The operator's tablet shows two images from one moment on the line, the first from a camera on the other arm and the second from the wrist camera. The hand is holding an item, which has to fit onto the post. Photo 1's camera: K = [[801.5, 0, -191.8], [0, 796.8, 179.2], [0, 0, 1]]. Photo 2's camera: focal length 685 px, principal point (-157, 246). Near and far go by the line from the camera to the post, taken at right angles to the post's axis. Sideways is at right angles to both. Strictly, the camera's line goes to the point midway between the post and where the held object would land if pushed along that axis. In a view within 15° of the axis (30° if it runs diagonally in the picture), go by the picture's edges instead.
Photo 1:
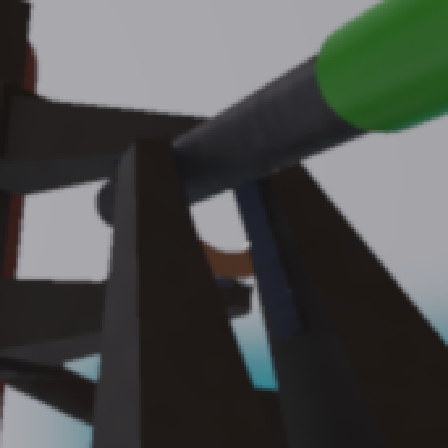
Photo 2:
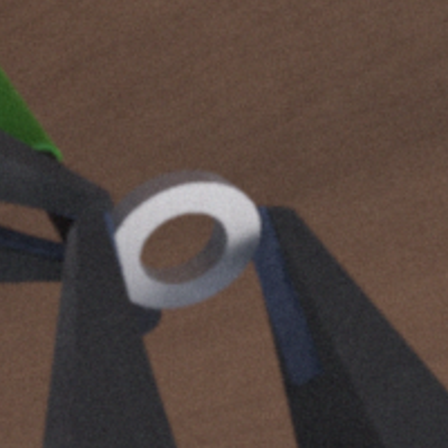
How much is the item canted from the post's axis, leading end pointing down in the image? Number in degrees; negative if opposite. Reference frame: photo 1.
0

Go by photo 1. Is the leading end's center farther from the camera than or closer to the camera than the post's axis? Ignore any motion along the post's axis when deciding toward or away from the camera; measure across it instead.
farther

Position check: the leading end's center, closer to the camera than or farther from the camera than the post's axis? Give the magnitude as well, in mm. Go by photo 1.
15.8 mm farther
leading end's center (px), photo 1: (228, 212)
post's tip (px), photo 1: (122, 204)
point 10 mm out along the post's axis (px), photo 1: (101, 215)
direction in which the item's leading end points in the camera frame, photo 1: [-0.02, -0.22, -0.98]
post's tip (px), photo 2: (135, 319)
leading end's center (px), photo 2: (170, 233)
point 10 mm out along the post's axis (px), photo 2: (159, 358)
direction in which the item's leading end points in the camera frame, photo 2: [-0.02, -0.53, 0.85]
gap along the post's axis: 1.0 mm
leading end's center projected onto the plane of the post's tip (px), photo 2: (167, 230)
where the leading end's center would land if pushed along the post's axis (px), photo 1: (232, 211)

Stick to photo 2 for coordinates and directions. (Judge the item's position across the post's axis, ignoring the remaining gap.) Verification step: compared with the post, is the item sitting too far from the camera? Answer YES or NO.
NO
